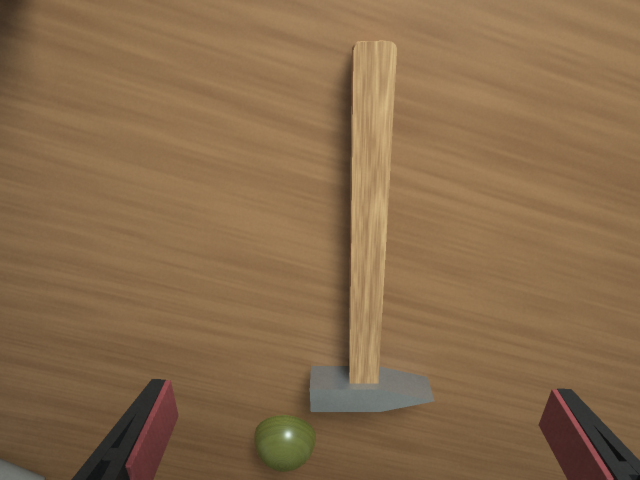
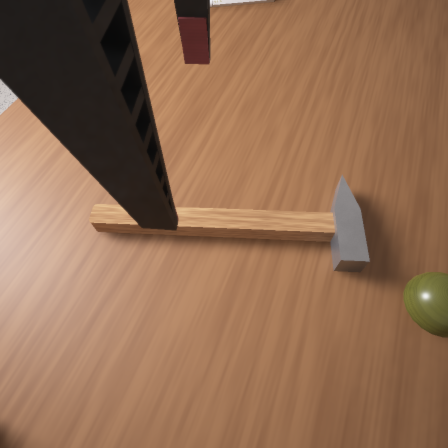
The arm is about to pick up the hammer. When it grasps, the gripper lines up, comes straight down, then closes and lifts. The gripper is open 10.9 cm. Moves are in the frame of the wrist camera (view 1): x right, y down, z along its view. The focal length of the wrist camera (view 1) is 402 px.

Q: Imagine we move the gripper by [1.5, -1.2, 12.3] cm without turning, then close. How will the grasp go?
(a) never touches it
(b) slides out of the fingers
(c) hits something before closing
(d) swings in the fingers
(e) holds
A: e

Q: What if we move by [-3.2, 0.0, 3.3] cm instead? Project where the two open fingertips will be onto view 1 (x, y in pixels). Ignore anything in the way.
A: [123, 364] and [411, 370]
